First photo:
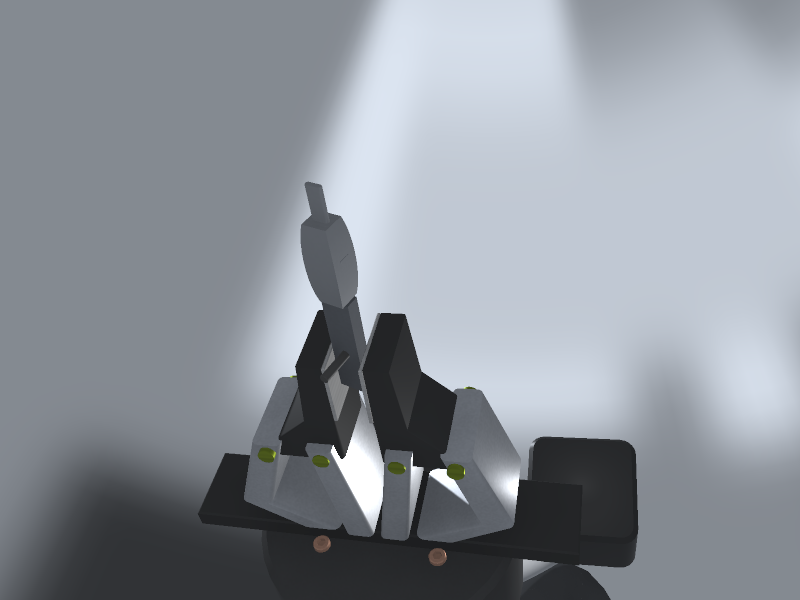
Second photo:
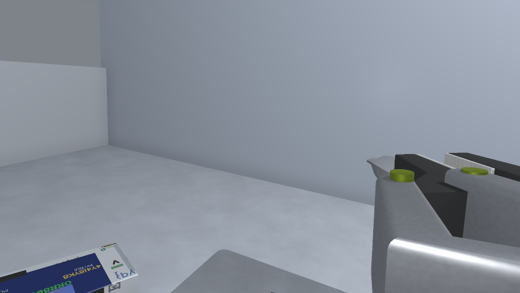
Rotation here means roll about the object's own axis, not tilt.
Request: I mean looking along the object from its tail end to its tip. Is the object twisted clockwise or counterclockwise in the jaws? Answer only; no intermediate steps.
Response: counterclockwise

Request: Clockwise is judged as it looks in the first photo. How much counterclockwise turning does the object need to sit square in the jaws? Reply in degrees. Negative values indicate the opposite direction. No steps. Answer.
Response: 20

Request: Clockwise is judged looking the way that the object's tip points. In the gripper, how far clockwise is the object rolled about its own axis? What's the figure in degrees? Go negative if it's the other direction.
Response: -20

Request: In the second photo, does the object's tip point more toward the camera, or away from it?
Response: away
